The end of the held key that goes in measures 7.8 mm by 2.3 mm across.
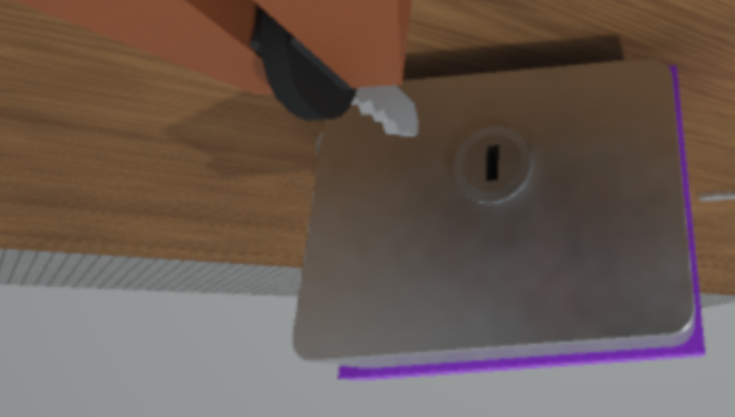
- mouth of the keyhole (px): [492, 162]
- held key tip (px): [411, 129]
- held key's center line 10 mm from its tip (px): [390, 110]
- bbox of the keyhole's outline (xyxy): [485, 144, 499, 181]
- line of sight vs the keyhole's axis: 23°
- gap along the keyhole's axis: 3.78 cm
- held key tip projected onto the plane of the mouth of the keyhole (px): [469, 186]
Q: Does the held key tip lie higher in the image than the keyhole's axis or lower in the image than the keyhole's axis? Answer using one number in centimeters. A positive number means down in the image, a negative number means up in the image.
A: +0.54
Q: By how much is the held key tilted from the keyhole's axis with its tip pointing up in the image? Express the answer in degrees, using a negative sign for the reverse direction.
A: 0
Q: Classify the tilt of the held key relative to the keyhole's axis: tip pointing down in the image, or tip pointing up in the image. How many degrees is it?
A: 0°
